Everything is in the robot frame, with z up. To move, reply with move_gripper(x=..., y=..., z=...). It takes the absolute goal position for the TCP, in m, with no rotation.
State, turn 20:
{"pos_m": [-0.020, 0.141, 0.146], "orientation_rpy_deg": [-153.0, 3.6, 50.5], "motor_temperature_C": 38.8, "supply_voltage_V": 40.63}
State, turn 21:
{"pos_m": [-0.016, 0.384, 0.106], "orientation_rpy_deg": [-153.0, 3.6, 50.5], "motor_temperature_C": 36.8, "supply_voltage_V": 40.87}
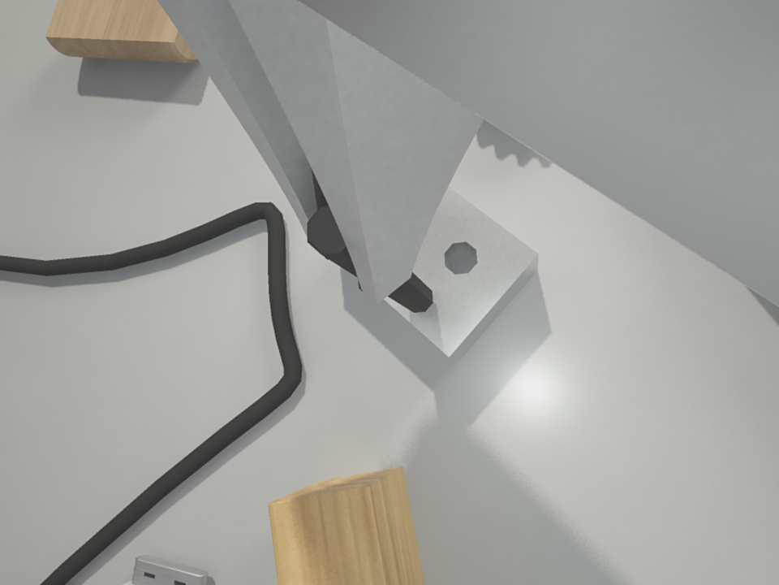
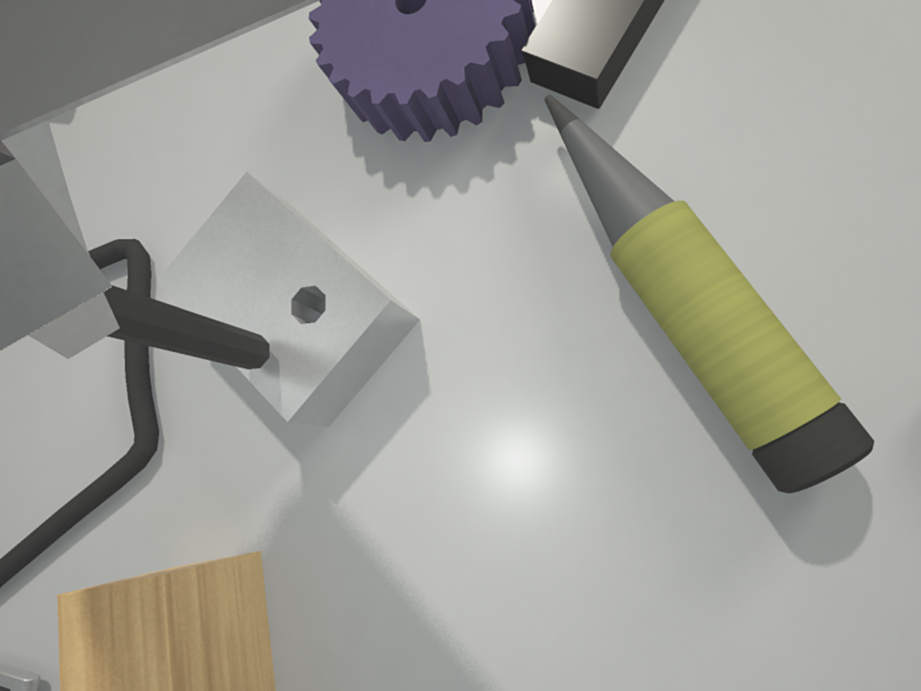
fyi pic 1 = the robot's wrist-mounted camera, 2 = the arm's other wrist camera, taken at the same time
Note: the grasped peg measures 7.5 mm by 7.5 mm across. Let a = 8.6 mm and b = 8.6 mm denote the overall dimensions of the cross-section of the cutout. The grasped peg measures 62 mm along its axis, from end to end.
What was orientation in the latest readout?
[-153.0, 3.6, 50.5]
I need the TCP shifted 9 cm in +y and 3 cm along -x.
move_gripper(x=-0.046, y=0.474, z=0.106)
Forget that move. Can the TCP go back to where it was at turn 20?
move_gripper(x=-0.020, y=0.141, z=0.146)
